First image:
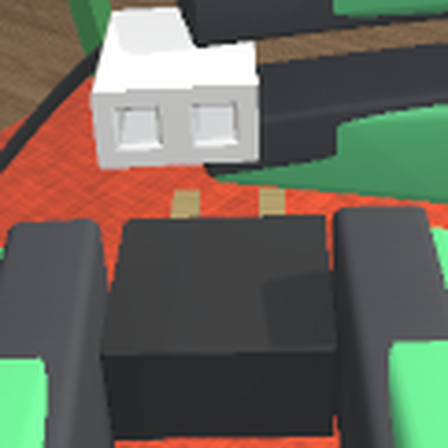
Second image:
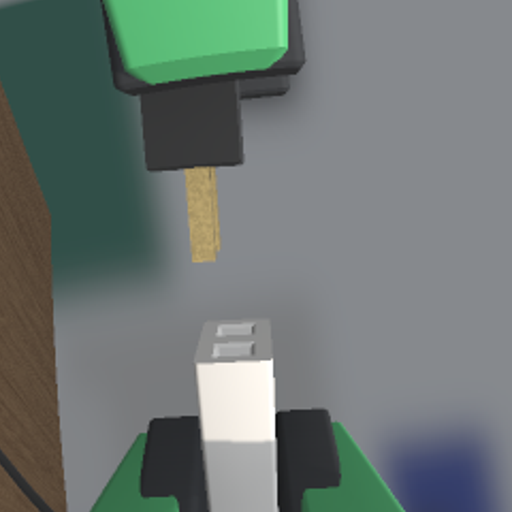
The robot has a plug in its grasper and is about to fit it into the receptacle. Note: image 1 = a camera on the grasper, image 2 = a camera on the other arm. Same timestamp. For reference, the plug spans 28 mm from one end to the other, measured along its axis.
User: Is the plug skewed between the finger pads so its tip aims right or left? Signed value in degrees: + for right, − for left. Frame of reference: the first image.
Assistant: 2
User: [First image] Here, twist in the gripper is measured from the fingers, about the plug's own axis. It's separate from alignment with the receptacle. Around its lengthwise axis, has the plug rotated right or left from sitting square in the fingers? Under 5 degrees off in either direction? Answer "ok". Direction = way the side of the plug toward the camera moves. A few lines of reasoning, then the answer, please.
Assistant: Across its tip, its midline runs from (175, 202) to (284, 199)
Square in the fingers, that would run from (175, 202) to (284, 199)
So it's rolled about 0°
So: ok
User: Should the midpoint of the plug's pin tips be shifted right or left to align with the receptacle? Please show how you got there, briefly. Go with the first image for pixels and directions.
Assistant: Tip at (229, 200), receptacle at (176, 126)
Gap along the axis ≈ 11.9 mm
Pushed straight in, it lands at (228, 142)
Its miss has a component of 52.6 px right
Scale that way ≈ 9.63 px/mm
Offset = 52.6 / 9.63 = 5.5 mm
So: Left
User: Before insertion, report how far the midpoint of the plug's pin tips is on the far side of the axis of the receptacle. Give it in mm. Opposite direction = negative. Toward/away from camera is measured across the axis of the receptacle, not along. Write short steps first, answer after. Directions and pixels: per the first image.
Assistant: The first image: tip at (229, 200), receptacle at (176, 126)
The second image: tip at (207, 254), receptacle at (235, 338)
Let g be the gap along the axis, d the offset away from the first image's camera, and s the offset to the right in the first image
s ≈ 5.5 mm
In the first image it looks 6.6 mm out along the axis: 0.45 g + 0.89 d - 0.05 s = 6.6
In the second image it looks 9.7 mm out along the axis: 0.95 g + 0.04 d - 0.31 s = 9.7
Solving: g = 11.9 mm, d = 1.7 mm
So: 1.7
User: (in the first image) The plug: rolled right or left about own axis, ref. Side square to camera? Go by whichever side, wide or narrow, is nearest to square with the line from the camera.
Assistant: Left
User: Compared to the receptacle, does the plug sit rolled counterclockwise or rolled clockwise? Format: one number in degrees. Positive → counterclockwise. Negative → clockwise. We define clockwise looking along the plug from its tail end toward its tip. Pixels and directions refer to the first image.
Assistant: 0
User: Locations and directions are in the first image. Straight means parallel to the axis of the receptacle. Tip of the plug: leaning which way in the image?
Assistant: Right
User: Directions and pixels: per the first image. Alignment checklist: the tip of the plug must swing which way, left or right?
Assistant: left
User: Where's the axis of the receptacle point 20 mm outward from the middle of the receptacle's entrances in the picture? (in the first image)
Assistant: (168, 229)
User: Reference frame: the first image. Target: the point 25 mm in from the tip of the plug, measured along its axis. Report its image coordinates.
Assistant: (221, 370)
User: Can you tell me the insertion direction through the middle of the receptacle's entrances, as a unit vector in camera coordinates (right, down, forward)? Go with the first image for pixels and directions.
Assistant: [-0.01, -0.63, 0.78]
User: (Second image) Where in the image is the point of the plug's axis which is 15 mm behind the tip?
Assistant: (197, 122)
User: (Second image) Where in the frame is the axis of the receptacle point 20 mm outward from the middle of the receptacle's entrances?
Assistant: (224, 180)
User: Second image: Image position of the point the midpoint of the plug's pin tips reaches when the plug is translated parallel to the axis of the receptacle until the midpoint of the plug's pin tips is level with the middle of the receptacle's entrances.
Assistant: (215, 353)
